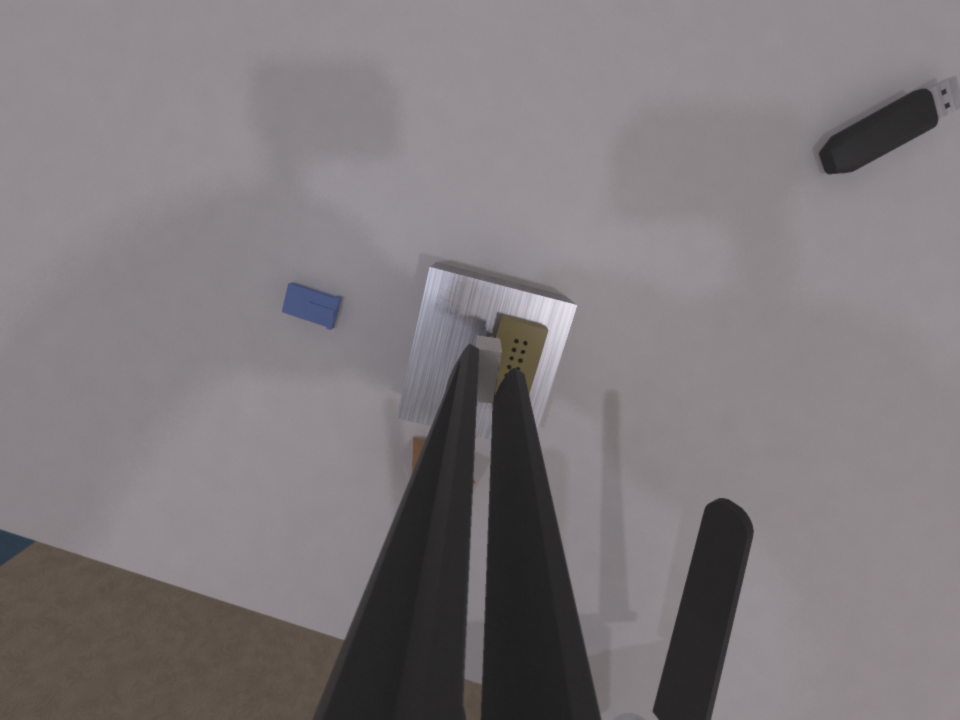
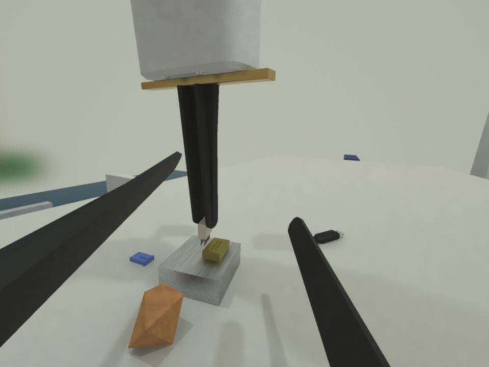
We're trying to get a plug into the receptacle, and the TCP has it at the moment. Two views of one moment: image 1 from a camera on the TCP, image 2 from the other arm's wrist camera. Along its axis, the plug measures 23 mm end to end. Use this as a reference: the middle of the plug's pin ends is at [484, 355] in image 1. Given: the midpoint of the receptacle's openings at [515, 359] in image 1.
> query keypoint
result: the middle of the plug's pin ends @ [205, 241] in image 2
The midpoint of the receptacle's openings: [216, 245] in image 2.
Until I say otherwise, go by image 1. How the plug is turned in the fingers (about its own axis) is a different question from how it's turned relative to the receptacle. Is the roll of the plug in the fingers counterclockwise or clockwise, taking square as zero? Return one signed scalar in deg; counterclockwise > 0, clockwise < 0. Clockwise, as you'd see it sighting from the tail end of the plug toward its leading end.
22
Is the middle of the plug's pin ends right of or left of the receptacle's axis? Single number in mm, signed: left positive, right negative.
11
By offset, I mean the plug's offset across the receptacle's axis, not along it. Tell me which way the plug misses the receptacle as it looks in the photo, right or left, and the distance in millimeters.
Left, 11 millimeters
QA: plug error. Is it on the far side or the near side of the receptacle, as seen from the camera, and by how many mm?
Near side, 4 mm
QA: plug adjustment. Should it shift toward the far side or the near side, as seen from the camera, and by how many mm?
Far side, 4 mm
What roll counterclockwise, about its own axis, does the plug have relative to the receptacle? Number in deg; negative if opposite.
6
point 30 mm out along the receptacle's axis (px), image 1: [522, 386]
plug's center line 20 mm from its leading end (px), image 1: [485, 373]
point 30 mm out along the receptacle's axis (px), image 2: [216, 216]
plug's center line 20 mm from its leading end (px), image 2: [205, 223]
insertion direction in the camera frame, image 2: [-0.03, 0.97, 0.24]
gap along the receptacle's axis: 2 mm
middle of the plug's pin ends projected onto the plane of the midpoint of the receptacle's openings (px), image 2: [205, 243]
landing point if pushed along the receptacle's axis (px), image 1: [484, 353]
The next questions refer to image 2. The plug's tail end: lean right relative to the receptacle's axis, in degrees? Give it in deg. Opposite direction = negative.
0
